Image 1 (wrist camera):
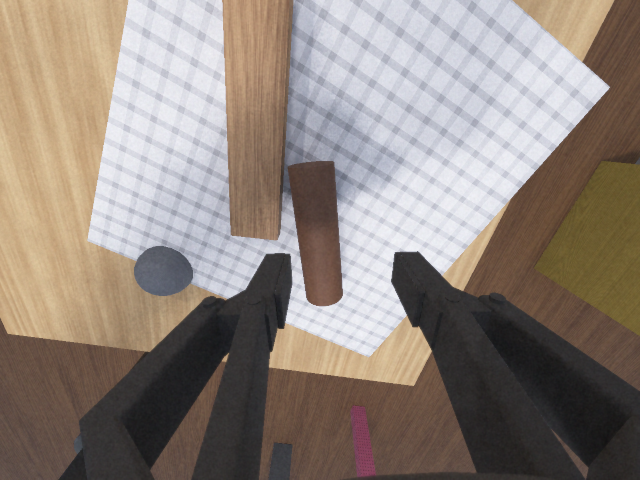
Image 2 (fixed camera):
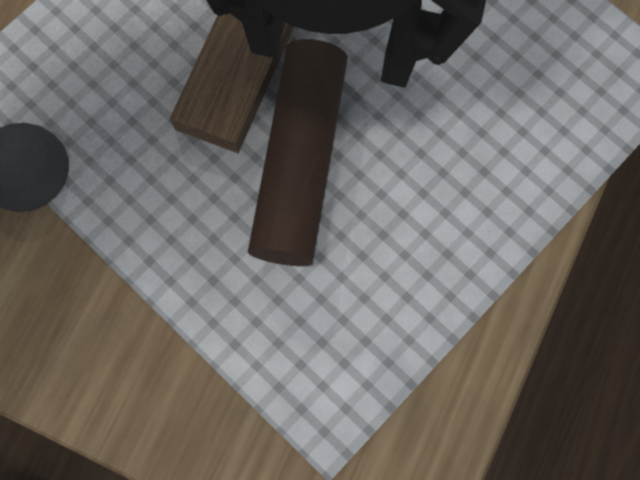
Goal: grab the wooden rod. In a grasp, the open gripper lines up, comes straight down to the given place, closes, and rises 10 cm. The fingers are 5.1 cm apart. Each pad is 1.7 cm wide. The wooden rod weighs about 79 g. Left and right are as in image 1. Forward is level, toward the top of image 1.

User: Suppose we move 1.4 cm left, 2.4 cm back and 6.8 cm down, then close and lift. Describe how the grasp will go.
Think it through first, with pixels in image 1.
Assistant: Open fingertips: (285, 250) and (348, 249)
Their height above the table: 4.1 cm
Way in: clear.
Between the pads: nothing. They close 0.4 cm short of it.
Answer: The fingers miss it, and close on air.

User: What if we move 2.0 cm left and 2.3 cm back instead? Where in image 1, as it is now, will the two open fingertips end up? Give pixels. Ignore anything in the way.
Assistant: (258, 304) and (351, 302)

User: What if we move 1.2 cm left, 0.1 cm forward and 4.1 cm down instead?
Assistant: (280, 234) and (357, 233)

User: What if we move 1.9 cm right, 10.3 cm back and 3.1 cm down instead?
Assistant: (325, 359) and (389, 358)

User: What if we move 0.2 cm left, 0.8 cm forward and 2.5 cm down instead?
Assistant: (292, 235) and (379, 233)
